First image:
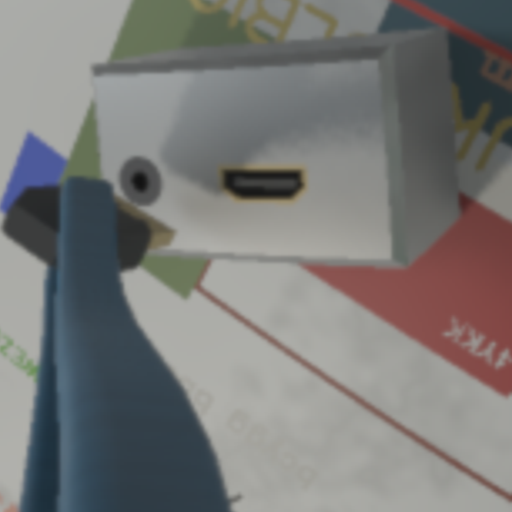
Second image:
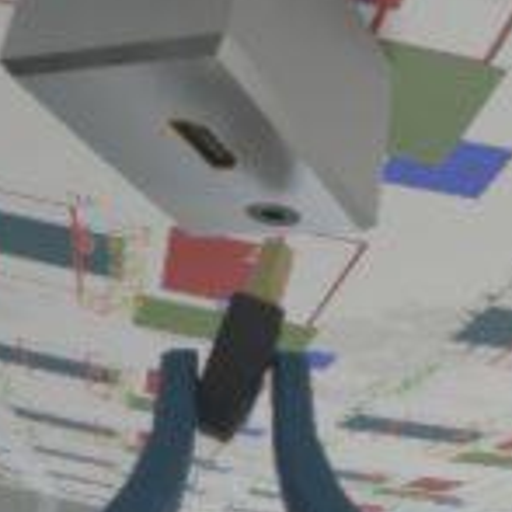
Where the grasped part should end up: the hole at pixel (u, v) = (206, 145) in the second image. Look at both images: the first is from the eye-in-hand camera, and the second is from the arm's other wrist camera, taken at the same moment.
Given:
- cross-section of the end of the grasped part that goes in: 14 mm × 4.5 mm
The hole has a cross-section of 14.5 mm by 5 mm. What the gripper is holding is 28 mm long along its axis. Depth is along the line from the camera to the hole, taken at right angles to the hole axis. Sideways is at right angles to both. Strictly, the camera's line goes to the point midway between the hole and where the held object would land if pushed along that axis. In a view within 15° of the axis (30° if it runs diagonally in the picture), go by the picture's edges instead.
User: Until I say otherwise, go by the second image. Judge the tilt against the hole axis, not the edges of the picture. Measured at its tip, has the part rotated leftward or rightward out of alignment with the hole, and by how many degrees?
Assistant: Rightward, 10°

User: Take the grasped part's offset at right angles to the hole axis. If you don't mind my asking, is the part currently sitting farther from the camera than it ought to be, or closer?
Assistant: farther

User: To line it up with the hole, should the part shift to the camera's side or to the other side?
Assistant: the camera's side

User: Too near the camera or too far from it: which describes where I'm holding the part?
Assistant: Too far from it.

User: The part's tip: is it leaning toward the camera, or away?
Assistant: toward

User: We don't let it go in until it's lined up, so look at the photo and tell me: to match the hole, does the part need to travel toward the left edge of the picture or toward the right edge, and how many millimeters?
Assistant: Toward the left edge, 13 mm

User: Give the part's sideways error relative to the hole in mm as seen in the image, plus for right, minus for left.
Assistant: +13 mm
